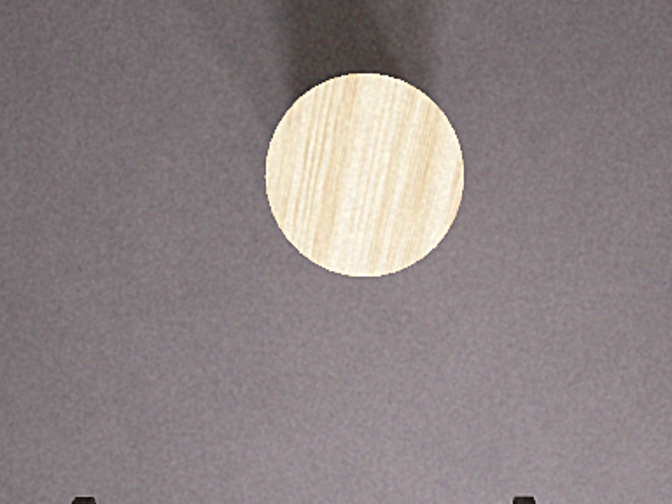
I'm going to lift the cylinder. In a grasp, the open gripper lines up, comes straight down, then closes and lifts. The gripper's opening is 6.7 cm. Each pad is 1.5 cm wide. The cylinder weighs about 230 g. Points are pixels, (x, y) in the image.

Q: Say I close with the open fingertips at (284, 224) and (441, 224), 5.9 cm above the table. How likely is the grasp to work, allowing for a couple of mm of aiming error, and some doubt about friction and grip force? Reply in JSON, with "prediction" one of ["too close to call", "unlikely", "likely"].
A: {"prediction": "too close to call"}
